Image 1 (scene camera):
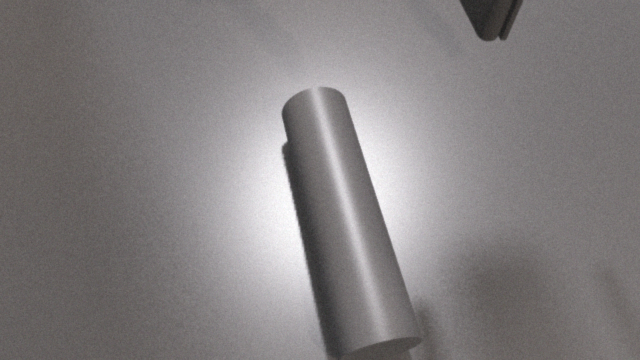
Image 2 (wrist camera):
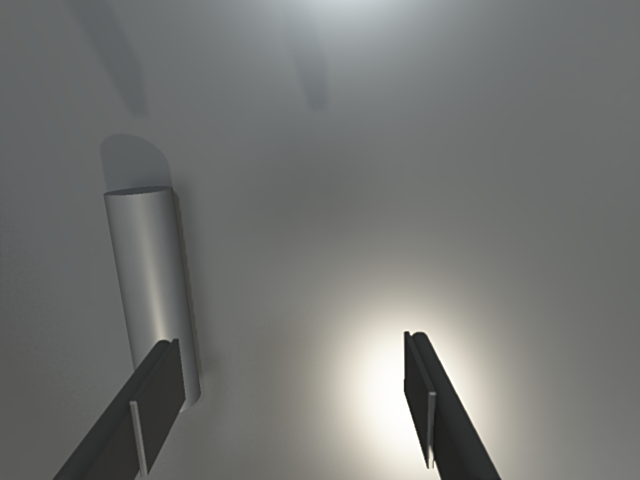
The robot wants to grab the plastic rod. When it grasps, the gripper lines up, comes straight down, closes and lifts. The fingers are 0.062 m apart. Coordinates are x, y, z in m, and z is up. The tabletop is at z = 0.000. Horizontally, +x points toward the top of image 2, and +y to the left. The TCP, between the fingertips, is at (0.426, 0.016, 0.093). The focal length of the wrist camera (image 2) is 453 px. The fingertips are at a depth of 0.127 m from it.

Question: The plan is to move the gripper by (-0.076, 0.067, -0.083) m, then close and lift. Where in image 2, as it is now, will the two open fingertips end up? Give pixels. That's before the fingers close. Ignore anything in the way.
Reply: (109, 419) and (232, 415)

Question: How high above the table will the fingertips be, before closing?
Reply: 0.010 m

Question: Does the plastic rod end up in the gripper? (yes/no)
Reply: no

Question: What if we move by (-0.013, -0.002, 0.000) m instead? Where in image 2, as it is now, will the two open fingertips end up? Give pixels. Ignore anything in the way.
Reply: (192, 409) and (407, 402)

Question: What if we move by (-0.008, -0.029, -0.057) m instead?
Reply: (297, 314) and (449, 309)
